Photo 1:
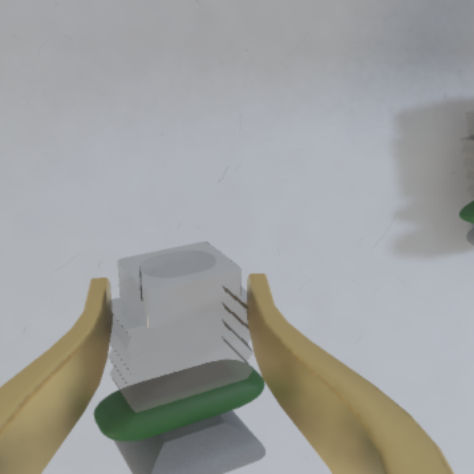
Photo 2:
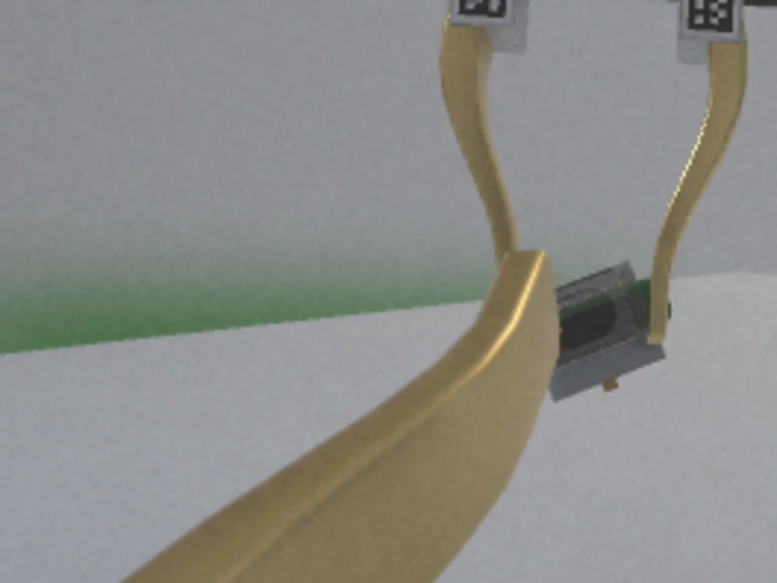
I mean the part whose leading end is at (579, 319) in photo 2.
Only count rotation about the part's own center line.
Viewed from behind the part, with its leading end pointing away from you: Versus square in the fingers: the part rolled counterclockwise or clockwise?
clockwise
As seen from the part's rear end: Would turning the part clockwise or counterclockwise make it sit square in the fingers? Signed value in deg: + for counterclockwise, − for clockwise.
24
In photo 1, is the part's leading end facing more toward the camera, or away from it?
toward
